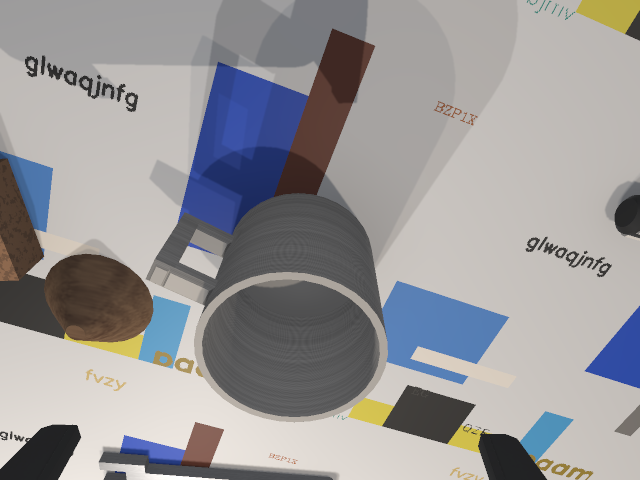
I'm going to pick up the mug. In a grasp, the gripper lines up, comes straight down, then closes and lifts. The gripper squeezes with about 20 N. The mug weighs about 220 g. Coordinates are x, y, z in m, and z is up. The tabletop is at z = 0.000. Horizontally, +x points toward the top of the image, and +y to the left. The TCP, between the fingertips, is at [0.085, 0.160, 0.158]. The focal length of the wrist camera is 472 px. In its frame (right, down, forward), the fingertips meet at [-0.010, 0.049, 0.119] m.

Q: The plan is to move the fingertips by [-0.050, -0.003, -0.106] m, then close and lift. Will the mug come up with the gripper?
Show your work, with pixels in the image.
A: Open fingertips: [208, 324] and [409, 328]
Their height above the table: 0.052 m
Way in: clear.
The fingers overlap it by 0.030 m from their tips.
Width at the pads: 0.082 m
Once gripped, the pads press on it about 10° from head-on.
Weight: about 220 g
Center of mass: [287, 287], 0.011 m horizontally from the middle of where it's gripped
The pads can hold that.
Answer: Yes.

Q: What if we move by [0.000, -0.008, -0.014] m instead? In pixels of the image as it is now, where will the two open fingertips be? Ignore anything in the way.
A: [132, 388] and [493, 396]

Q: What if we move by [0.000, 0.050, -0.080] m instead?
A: [49, 265] and [298, 270]
